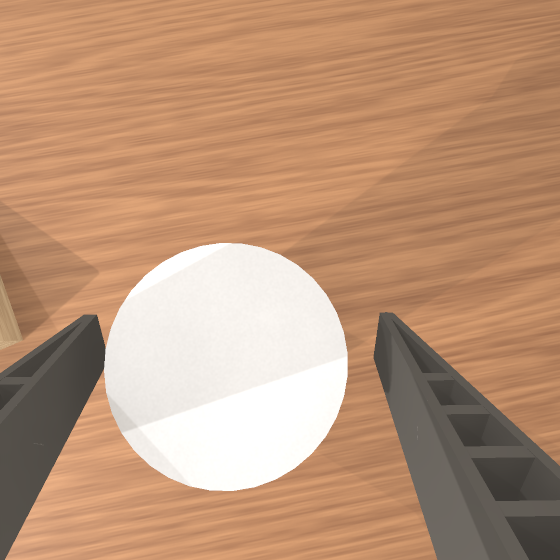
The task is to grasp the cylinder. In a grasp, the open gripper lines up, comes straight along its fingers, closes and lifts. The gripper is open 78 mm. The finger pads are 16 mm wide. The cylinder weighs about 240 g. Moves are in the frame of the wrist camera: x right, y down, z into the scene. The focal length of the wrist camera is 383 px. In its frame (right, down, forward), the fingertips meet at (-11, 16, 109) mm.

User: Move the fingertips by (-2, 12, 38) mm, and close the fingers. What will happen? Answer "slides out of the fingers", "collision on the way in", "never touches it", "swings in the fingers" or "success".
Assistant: success
